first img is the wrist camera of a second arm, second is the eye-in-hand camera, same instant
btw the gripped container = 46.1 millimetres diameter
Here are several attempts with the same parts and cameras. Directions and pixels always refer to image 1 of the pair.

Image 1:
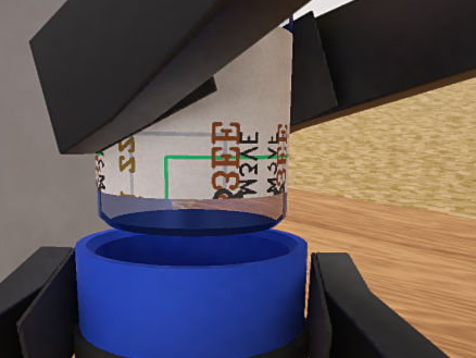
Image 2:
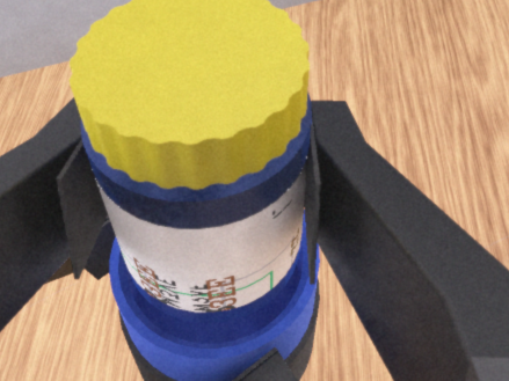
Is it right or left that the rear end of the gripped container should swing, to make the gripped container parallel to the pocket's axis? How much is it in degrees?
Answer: 0 degrees
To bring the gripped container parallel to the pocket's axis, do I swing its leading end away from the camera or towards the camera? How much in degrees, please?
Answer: 0 degrees
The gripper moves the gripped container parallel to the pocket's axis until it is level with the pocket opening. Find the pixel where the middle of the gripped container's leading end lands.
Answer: (194, 240)

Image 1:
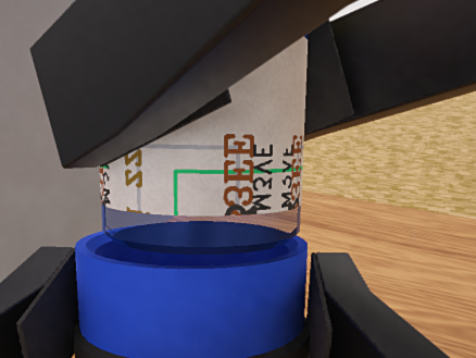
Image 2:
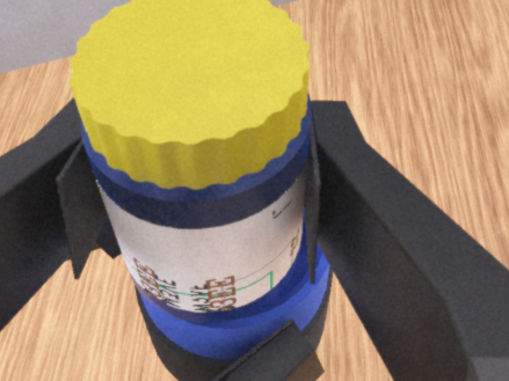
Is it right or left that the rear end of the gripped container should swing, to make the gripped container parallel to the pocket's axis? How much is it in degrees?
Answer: 0 degrees
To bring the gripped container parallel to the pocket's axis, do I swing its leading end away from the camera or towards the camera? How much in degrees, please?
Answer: 0 degrees
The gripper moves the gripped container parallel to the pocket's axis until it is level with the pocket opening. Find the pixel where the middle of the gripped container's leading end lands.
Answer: (202, 246)

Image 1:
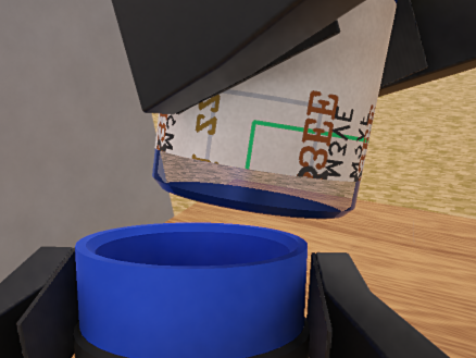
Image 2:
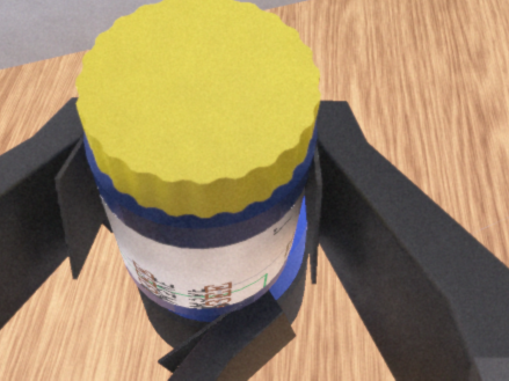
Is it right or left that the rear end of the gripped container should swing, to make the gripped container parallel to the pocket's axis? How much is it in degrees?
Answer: Left, 8 degrees
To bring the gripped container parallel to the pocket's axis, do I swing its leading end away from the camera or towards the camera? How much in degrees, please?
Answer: Towards, 1 degree
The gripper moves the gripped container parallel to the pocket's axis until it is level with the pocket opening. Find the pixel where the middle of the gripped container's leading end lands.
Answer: (251, 250)

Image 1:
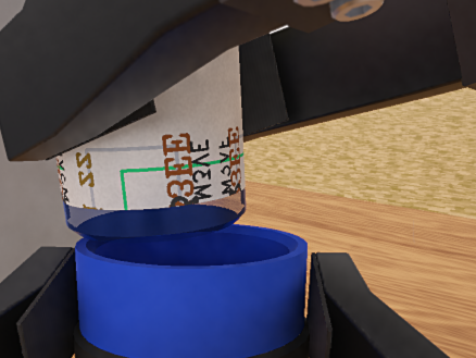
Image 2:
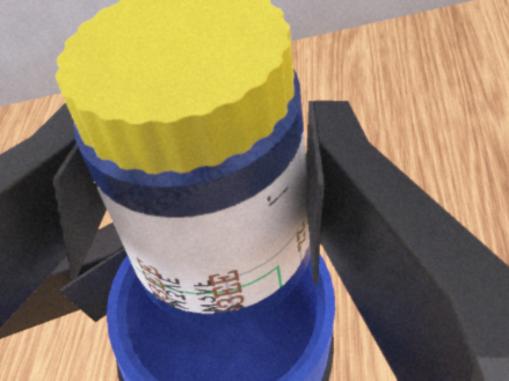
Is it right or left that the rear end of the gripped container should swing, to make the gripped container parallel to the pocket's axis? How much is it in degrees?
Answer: Right, 4 degrees
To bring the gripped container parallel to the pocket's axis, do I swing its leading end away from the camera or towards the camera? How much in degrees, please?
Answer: Towards, 4 degrees
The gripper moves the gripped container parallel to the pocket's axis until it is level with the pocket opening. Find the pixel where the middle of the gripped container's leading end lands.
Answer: (159, 235)
